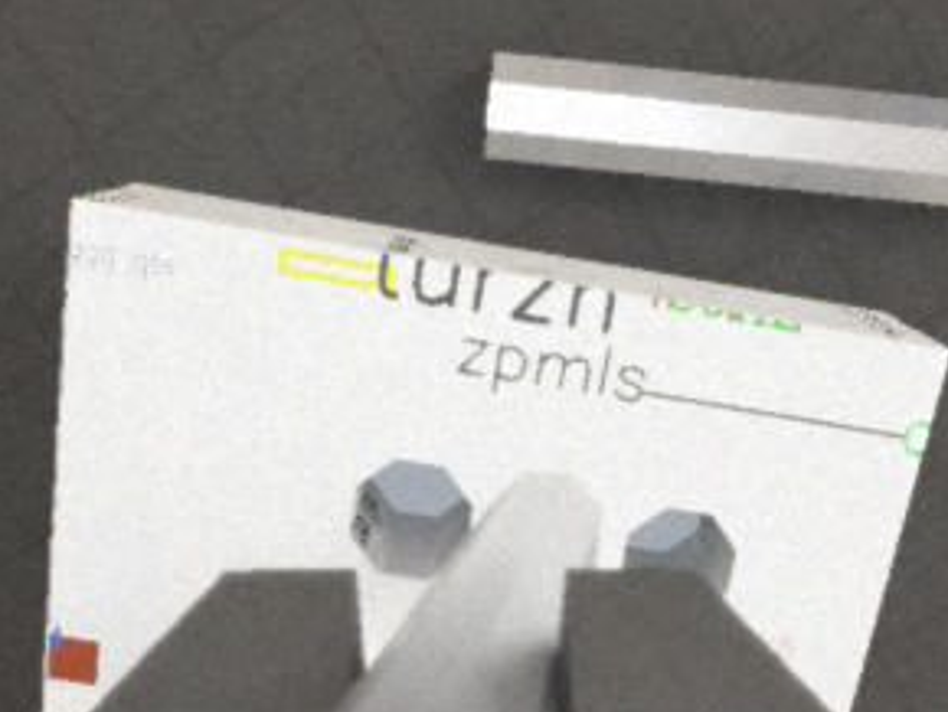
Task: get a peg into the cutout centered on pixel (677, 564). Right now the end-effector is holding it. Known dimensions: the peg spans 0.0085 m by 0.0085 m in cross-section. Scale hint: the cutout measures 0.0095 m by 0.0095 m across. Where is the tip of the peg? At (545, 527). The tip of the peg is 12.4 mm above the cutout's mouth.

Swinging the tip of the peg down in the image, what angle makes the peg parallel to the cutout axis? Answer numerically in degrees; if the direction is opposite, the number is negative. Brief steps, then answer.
Tip at (545, 527)
30 mm back along its center line: (502, 614)
If it were straight, that would be at (557, 655)
The difference has a component of 38.8 px up in the image
At about 16.24 px/mm, that's 38.8 / 16.24 = 2.4 mm
Its tail end leans asin(2.4 / 30) = 5° that way, so its tip points down in the image
So: -5
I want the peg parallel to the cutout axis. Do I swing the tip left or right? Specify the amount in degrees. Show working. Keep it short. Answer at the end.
Tip at (545, 527)
30 mm back along its center line: (502, 614)
If it were straight, that would be at (557, 655)
The difference has a component of 55.0 px left
At about 17.03 px/mm, that's 55.0 / 17.03 = 3.2 mm
Its tail end leans asin(3.2 / 30) = 6° that way, so its tip points right
So: Left, 6°
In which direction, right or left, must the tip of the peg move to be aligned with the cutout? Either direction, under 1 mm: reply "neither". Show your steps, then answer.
Tip at (545, 527), cutout at (677, 564)
Gap along the axis ≈ 12.4 mm
Pushed straight in, it lands at (541, 490)
Its miss has a component of 139.0 px left
Scale that way ≈ 11.88 px/mm
Offset = 139.0 / 11.88 = 11.7 mm
So: Right
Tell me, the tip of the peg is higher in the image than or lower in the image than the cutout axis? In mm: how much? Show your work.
Tip at (545, 527), cutout at (677, 564)
Gap along the axis ≈ 12.4 mm
Pushed straight in, it lands at (541, 490)
Its miss has a component of 73.9 px up in the image
Scale that way ≈ 11.64 px/mm
Offset = 73.9 / 11.64 = 6.3 mm
So: Higher, 6.3 mm
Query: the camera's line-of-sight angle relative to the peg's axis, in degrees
11°
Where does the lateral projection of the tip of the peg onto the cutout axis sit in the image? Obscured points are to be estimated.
(693, 608)
